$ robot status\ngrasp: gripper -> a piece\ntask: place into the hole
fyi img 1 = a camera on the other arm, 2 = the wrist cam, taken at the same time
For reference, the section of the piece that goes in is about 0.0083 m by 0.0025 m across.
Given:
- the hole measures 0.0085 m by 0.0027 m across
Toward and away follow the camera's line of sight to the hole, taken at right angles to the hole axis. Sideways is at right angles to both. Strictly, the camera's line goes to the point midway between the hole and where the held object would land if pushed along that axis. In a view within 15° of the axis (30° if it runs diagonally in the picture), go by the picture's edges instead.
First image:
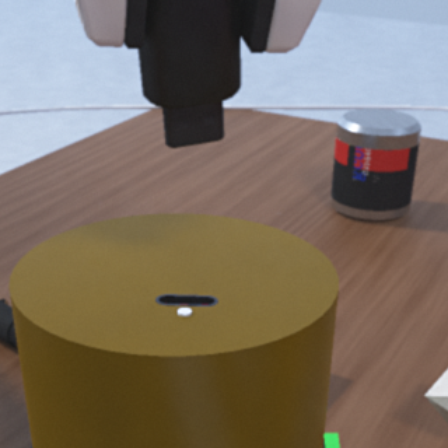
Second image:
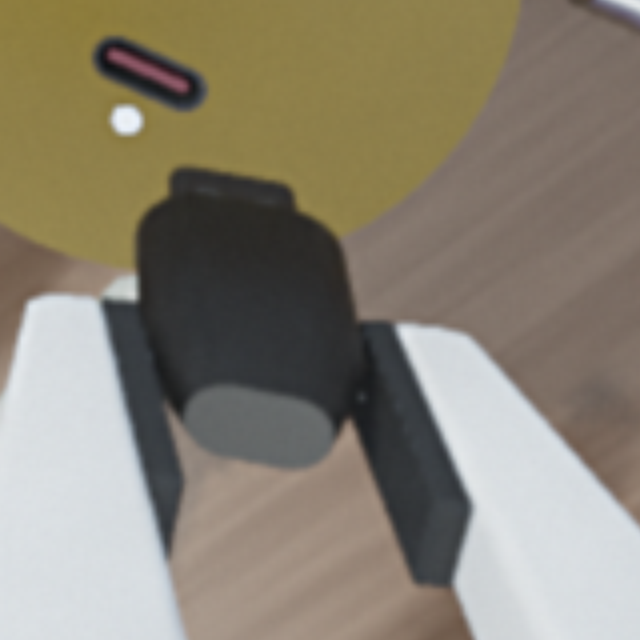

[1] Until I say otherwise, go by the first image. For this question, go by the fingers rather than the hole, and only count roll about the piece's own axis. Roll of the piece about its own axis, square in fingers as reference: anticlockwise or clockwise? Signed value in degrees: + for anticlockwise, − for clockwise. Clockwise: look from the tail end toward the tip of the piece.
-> 0

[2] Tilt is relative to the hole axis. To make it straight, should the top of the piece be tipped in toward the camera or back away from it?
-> It should be tipped 13 degrees back away from the camera.

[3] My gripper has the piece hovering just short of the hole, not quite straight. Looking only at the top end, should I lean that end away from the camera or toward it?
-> Away from the camera.

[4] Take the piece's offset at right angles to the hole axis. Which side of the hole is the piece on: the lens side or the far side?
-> the far side

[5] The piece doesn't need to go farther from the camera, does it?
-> No, it doesn't.

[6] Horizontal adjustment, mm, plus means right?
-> -1.4 mm

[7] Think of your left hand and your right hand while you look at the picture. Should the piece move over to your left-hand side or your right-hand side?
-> It should move over to the left-hand side.

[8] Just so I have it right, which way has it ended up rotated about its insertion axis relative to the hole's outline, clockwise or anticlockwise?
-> Anticlockwise

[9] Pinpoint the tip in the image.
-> (195, 141)

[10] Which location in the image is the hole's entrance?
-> (186, 300)

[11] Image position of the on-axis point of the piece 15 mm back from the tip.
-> (188, 30)

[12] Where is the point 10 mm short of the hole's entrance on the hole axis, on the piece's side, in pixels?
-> (185, 238)

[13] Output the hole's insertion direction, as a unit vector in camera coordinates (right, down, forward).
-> [-0.03, 0.83, 0.56]

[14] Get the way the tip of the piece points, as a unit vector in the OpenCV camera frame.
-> [0.00, 0.68, 0.73]

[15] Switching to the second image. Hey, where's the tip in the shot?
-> (231, 187)

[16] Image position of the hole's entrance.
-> (149, 73)

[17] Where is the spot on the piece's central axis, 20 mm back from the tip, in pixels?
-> (253, 379)

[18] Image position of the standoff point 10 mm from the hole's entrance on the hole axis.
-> (170, 119)

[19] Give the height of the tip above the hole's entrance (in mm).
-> 23.8 mm

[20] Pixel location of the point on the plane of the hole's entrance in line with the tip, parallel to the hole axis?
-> (171, 69)

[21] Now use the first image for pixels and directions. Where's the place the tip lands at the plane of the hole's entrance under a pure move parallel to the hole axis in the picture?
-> (196, 297)
